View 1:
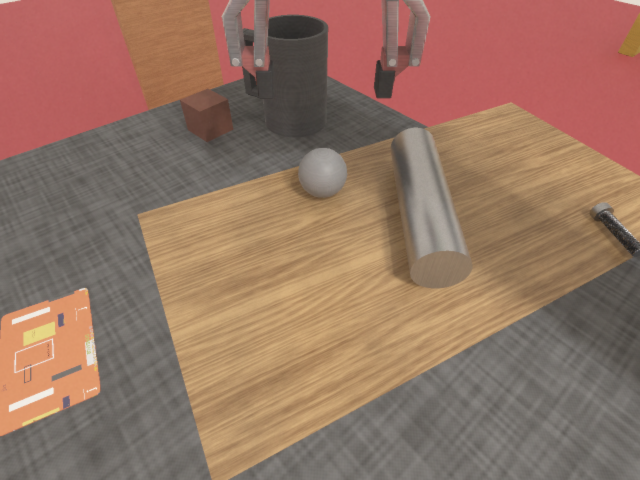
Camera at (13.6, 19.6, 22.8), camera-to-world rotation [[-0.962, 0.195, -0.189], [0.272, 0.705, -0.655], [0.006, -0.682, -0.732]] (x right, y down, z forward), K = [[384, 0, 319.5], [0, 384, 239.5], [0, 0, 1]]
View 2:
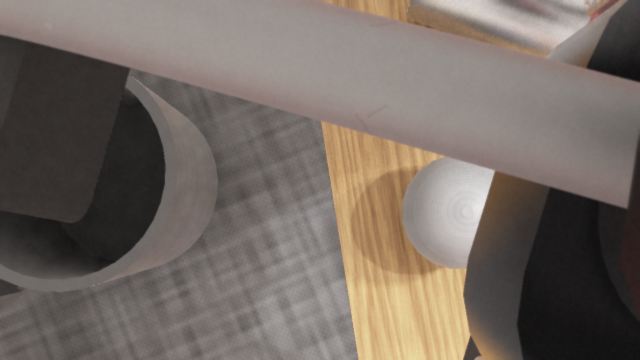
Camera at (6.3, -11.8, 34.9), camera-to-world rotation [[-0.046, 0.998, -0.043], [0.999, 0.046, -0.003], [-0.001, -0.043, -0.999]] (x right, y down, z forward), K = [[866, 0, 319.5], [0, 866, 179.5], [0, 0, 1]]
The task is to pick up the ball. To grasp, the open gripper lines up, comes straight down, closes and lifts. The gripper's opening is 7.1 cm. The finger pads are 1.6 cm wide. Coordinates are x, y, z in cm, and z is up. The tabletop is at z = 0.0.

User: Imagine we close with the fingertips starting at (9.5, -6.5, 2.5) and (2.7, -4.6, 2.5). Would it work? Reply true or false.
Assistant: true
